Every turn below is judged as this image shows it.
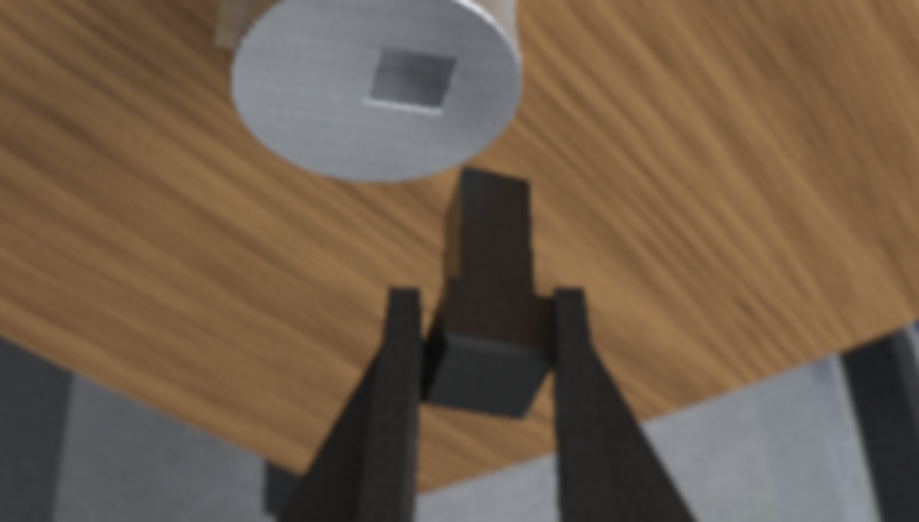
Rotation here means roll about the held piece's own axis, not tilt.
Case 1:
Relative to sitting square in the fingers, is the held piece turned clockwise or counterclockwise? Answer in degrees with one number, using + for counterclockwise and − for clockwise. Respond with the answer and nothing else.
-16
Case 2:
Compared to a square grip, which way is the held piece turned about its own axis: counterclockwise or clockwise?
Clockwise
